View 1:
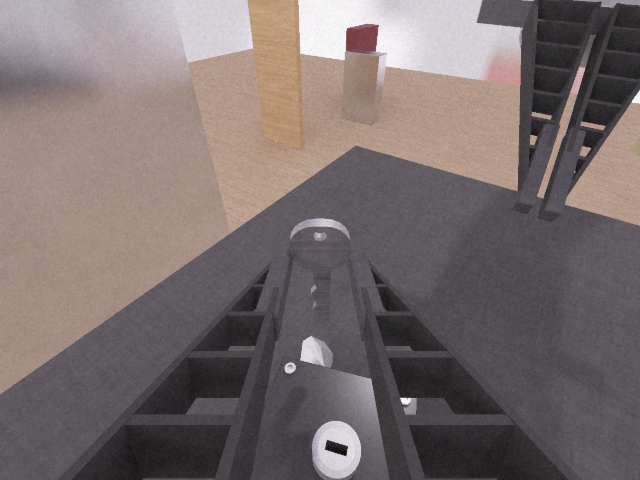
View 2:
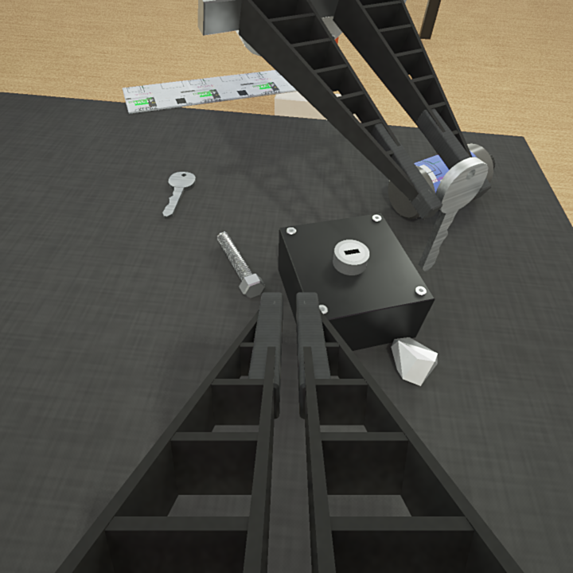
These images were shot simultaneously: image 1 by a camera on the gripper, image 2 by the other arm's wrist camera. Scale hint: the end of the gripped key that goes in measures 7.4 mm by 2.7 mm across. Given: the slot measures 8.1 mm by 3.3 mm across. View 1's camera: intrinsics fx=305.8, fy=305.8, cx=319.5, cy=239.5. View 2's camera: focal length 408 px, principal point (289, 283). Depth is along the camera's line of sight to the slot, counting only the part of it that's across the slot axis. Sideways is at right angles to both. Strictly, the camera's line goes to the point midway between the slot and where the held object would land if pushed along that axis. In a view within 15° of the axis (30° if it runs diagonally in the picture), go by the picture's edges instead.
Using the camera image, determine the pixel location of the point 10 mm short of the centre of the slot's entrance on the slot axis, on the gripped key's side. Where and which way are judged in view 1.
(337, 439)

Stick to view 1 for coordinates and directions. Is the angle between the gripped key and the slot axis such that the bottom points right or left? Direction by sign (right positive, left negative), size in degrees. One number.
0

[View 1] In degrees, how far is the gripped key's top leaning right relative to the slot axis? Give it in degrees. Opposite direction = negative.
0

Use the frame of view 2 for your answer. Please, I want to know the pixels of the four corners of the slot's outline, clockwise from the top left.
(343, 250), (358, 248), (360, 252), (345, 255)

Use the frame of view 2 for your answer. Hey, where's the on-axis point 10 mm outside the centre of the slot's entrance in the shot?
(355, 237)

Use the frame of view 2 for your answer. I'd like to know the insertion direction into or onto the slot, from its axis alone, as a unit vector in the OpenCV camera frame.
[-0.04, 0.65, 0.76]

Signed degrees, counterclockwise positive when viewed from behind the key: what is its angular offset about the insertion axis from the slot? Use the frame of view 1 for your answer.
+15

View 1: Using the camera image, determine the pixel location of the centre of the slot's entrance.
(336, 447)

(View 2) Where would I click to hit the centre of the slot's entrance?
(351, 251)

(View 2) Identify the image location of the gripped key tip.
(424, 268)

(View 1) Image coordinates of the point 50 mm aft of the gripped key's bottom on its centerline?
(320, 226)

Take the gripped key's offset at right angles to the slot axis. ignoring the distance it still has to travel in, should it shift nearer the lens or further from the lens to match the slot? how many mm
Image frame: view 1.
nearer the lens, 38.6 mm

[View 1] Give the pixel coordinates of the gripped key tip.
(320, 321)

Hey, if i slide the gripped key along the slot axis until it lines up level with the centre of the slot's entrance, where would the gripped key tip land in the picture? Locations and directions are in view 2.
(411, 300)

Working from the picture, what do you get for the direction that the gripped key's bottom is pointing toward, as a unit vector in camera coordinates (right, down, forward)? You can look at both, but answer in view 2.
[-0.04, 0.65, 0.76]

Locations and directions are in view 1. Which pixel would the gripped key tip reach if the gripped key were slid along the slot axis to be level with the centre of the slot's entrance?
(320, 348)

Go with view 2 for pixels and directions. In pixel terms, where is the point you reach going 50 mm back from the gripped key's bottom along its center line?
(469, 166)
